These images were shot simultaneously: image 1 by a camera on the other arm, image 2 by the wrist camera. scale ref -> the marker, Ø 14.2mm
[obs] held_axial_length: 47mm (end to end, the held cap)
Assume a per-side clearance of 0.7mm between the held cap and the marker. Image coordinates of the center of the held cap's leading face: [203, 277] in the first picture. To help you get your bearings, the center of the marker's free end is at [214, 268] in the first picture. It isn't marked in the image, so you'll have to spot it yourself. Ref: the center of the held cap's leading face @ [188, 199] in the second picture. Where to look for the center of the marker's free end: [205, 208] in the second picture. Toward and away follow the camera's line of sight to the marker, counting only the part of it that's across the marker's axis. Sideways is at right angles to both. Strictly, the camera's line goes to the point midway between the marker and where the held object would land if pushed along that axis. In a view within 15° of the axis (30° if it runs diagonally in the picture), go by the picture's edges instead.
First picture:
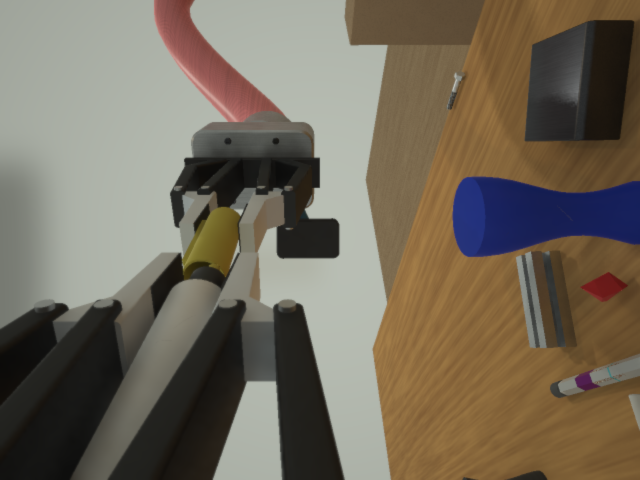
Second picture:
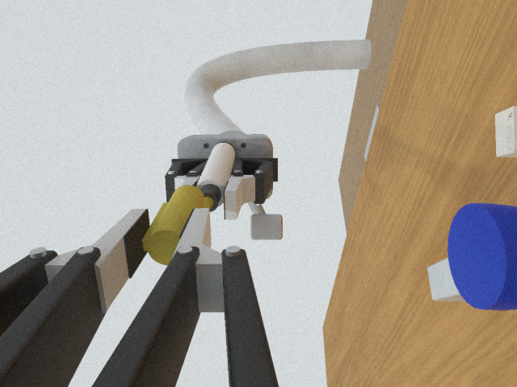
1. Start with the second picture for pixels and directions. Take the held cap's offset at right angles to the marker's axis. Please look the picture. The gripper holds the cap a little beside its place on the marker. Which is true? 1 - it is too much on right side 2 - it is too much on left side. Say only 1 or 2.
2

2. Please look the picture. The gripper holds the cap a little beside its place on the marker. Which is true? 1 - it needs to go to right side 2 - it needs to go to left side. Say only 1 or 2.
1
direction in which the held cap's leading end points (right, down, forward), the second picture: [0.00, -0.40, 0.92]

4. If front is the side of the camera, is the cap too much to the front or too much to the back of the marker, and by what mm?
Too much to the front, 6.1 mm.
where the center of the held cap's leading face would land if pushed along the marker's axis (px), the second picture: [191, 193]
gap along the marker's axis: 0.0089 m
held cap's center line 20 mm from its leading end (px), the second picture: [181, 217]
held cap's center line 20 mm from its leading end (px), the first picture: [214, 251]
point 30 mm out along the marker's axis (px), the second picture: [197, 234]
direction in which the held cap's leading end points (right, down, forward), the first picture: [0.00, 0.49, -0.87]
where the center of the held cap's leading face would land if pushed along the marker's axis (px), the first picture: [198, 290]

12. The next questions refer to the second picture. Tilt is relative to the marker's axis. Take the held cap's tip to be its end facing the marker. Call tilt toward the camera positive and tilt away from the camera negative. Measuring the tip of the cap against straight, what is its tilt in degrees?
+2°

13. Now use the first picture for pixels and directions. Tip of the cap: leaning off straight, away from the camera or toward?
Away

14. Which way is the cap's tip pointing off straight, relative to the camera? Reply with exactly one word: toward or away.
away
